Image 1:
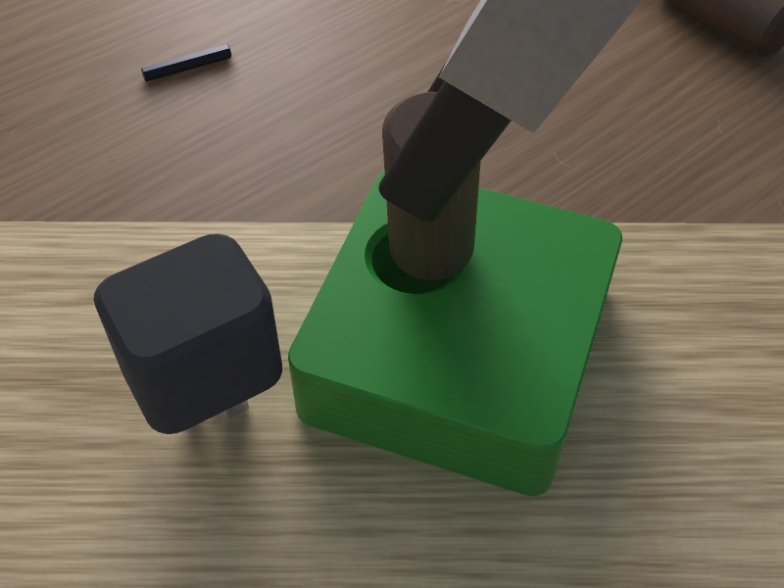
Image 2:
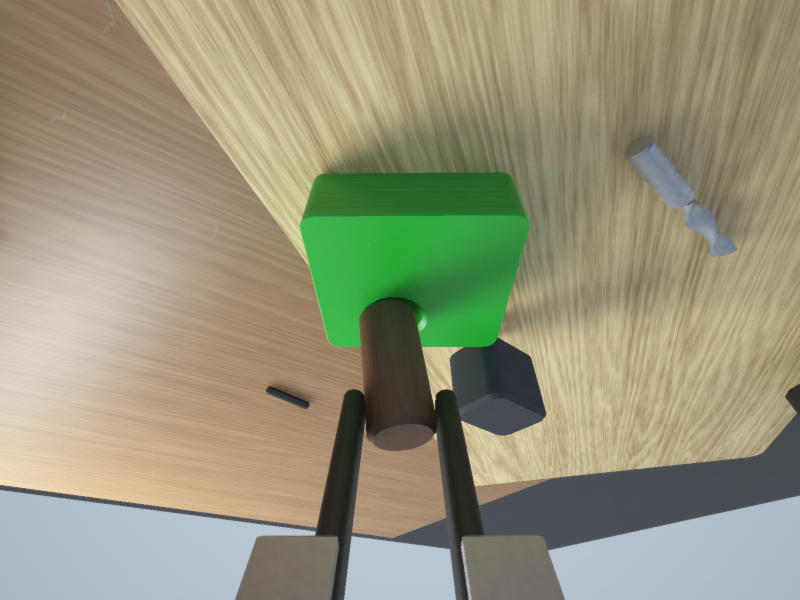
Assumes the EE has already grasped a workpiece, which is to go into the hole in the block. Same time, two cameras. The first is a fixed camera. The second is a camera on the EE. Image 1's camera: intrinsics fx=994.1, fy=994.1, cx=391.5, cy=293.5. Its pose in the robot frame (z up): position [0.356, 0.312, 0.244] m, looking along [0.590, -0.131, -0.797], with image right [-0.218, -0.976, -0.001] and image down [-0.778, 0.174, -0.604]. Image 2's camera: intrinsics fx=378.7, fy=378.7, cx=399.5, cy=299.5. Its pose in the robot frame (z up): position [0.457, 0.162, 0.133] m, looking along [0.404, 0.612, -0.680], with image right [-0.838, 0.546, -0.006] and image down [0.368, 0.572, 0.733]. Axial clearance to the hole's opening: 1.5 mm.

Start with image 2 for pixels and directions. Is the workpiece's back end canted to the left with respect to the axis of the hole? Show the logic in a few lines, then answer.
Tip at (386, 316)
50 mm back along its center line: (402, 427)
If it were straight, that would be at (382, 430)
The difference has a component of 19.5 px to the right
At about 2.99 px/mm, that's 19.5 / 2.99 = 6.5 mm
Its back end leans asin(6.5 / 50) = 7° that way, so its tip points to the left
Answer: no
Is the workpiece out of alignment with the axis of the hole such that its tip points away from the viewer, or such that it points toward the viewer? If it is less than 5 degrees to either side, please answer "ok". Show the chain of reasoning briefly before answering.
Tip at (386, 316)
50 mm back along its center line: (402, 427)
If it were straight, that would be at (382, 430)
The difference has a component of 1.4 px toward the viewer
At about 1.29 px/mm, that's 1.4 / 1.29 = 1.1 mm
Its back end leans asin(1.1 / 50) = 1° that way, so its tip points away from the viewer
Answer: ok
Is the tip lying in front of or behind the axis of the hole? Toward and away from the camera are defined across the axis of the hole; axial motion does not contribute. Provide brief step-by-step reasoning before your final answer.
Image 2: tip at (386, 316), hole at (394, 319)
Image 1: tip at (431, 247), hole at (415, 254)
Let g be the gap along the axis, d the offset away from image 2's camera, and s the offset to the right in image 2
s ≈ -3.3 mm
In image 2 it looks -1.3 mm out along the axis: 0.77 g + 0.64 d + 0.01 s = -1.3
In image 1 it looks 4.6 mm across the axis (right is positive): -0.94 d - 0.35 s = 4.6
Solving: g = 1.4 mm, d = -3.7 mm
Answer: in front
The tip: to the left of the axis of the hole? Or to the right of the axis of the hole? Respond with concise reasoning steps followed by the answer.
Tip at (386, 316), hole at (394, 319)
Gap along the axis ≈ 1.5 mm
Pushed straight in, it lands at (387, 313)
Its miss has a component of 7.6 px to the left
Scale that way ≈ 2.32 px/mm
Offset = 7.6 / 2.32 = 3.3 mm
Answer: left
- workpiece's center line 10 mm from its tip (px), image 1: (431, 227)
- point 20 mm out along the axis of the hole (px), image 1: (416, 207)
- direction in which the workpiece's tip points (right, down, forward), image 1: [0.03, 0.50, 0.87]
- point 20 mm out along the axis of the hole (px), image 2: (393, 357)
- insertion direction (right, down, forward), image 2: [0.01, -0.73, 0.68]
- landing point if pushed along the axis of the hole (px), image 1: (431, 250)
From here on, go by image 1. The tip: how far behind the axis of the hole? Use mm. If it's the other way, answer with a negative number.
1.8
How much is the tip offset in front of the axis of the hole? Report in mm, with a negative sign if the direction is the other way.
-1.8
